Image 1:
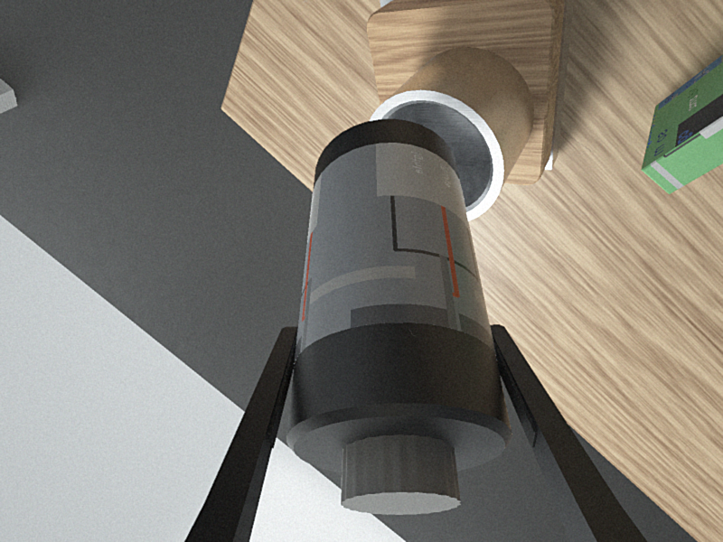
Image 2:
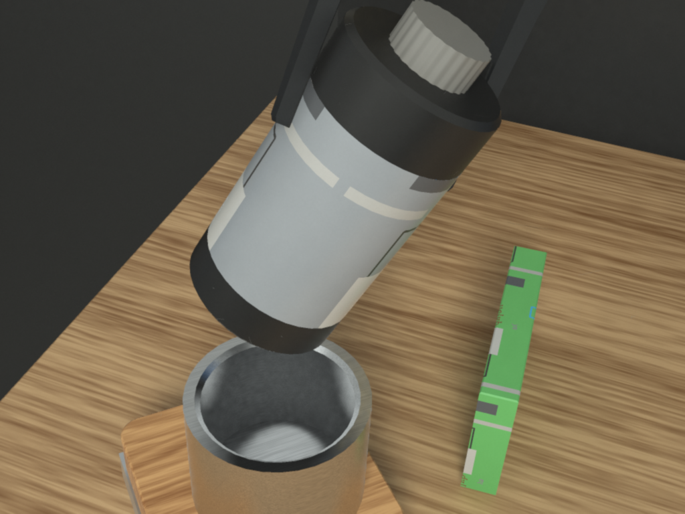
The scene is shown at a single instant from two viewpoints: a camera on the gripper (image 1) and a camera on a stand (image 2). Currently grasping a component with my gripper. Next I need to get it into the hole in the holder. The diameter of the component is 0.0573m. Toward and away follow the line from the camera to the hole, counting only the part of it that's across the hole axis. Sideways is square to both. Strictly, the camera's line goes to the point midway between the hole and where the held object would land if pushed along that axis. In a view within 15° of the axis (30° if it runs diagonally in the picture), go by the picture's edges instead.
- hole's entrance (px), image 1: [428, 164]
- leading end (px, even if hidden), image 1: [385, 178]
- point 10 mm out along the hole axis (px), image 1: [420, 175]
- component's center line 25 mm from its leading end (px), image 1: [387, 222]
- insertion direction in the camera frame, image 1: [0.49, -0.65, 0.58]
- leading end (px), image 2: [259, 295]
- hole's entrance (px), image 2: [278, 395]
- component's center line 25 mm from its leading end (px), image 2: [293, 247]
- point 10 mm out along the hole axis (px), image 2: [277, 377]
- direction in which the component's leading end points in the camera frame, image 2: [-0.52, 0.68, 0.52]
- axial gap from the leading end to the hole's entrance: 38.3 mm
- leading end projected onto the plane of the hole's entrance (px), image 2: [261, 368]
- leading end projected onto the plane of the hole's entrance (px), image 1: [423, 134]
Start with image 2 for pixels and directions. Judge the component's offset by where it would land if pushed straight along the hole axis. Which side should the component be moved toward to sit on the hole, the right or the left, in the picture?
right
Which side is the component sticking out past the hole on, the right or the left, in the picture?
left
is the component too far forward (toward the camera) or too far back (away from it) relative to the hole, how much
too far back, 14.1 mm
